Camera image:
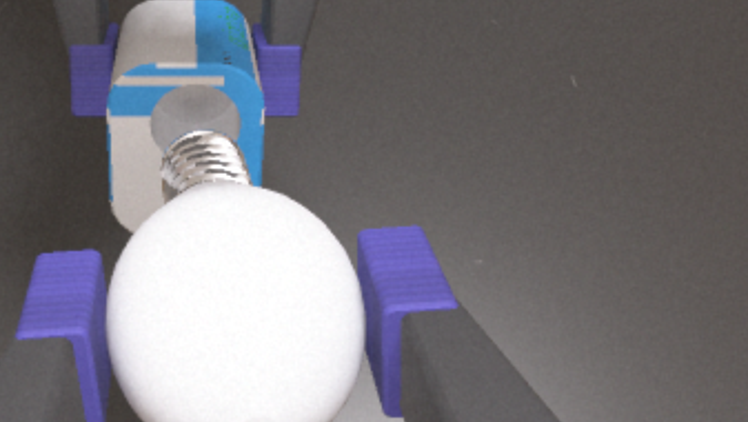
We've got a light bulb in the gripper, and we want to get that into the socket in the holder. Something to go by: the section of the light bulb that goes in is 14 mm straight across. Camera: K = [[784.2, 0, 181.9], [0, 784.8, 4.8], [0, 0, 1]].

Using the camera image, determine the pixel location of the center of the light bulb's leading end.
(202, 163)
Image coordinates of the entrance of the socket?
(195, 124)
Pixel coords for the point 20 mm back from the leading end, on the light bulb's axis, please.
(219, 247)
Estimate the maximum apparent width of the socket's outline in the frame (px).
90
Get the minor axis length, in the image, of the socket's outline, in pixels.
79
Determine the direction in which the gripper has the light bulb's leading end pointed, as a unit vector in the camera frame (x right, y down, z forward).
[-0.10, -0.40, 0.91]
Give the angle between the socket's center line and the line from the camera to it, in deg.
30
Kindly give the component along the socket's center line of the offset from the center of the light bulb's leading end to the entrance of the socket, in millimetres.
8.1
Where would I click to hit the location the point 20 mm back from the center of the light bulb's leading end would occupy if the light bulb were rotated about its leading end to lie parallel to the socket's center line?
(205, 242)
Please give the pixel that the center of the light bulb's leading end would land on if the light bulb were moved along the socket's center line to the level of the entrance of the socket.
(200, 137)
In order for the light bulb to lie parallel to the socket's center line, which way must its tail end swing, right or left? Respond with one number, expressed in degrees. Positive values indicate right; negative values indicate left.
-6
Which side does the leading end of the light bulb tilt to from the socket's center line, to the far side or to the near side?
near side
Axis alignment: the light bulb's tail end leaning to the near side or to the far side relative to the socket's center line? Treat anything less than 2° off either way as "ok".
far side
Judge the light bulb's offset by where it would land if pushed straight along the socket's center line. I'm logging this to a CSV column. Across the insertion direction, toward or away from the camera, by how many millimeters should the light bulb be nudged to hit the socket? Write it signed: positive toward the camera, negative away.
2.6
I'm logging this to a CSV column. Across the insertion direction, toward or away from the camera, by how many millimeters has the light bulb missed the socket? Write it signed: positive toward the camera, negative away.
-2.6
